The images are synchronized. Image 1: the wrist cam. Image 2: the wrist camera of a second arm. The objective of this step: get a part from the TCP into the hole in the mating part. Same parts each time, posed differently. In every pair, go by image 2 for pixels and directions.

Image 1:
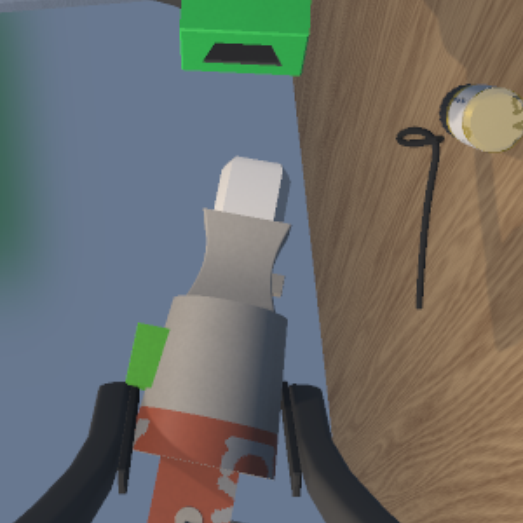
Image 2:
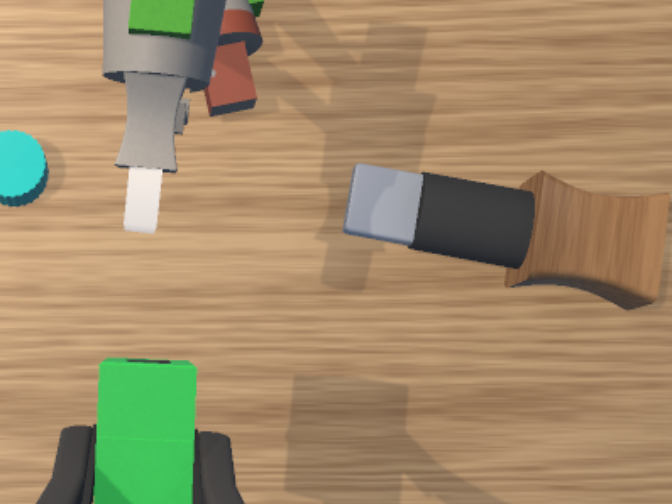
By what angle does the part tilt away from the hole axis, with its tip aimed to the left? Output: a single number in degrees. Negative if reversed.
3.8
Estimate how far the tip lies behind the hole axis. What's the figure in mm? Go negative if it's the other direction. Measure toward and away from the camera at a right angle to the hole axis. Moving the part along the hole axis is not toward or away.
4
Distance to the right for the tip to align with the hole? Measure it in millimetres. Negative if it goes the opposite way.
3
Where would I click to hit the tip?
(139, 231)
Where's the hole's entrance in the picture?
(148, 361)
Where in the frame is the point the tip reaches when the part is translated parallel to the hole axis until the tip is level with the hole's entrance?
(134, 359)
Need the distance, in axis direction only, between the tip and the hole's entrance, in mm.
24

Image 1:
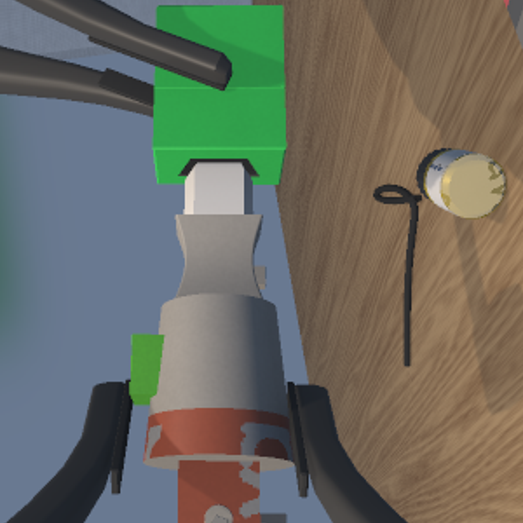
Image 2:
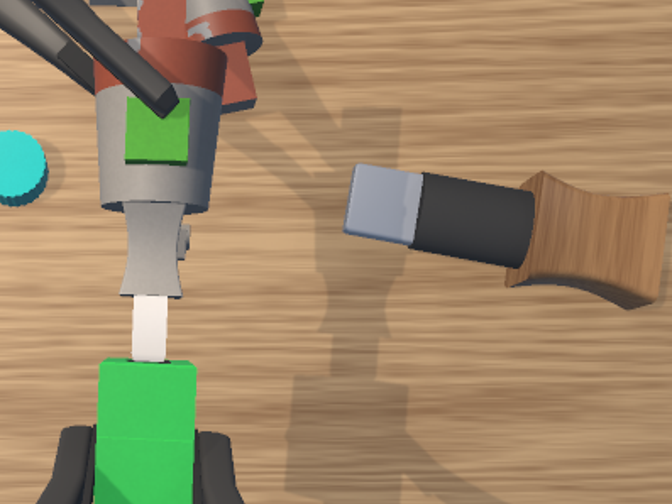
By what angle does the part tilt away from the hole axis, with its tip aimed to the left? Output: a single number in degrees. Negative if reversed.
0.0
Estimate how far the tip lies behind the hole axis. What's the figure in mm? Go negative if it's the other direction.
0
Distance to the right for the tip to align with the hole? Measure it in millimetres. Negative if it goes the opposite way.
0
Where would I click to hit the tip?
(148, 360)
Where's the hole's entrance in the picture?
(148, 361)
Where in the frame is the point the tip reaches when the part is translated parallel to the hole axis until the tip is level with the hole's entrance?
(148, 361)
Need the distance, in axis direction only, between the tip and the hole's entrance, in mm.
0
